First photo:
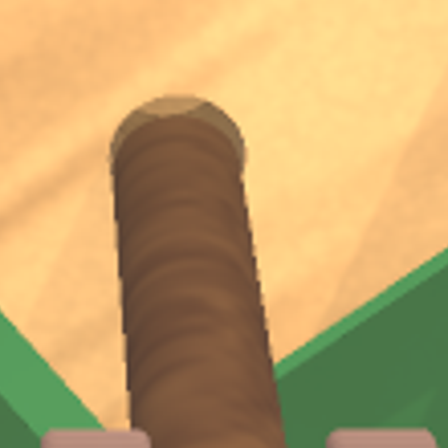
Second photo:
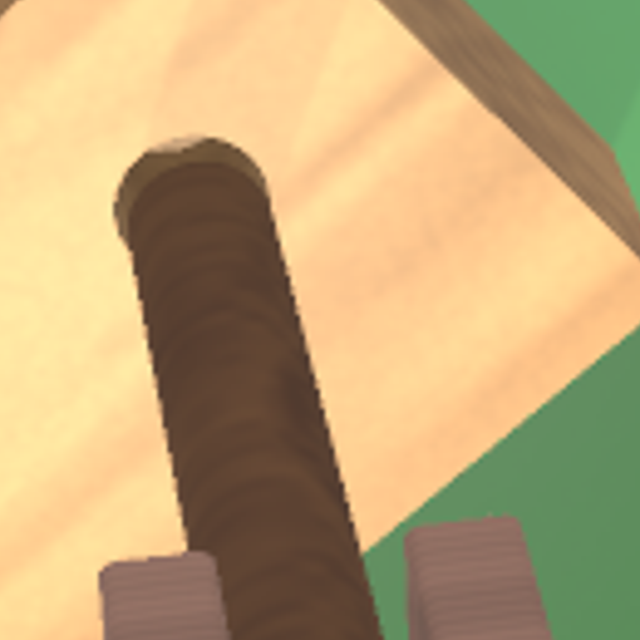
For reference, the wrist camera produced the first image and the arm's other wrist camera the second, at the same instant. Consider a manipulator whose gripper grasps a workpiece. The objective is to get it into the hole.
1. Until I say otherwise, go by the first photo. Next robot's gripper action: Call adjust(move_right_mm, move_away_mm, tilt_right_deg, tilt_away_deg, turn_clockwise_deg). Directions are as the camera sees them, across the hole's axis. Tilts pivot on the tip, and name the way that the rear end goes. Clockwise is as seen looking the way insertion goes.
adjust(0.1, 0.1, 0, 0, 0)
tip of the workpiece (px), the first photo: (176, 174)
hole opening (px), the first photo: (177, 157)
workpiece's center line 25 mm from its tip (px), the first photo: (207, 438)
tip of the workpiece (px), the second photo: (200, 228)
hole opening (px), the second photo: (192, 207)
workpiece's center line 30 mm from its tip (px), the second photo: (285, 602)
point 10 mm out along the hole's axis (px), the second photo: (216, 317)
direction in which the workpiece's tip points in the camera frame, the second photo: [-0.07, -0.53, 0.84]
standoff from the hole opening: 1.9 mm
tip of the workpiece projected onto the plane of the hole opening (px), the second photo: (195, 207)
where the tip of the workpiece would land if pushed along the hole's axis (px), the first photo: (174, 157)
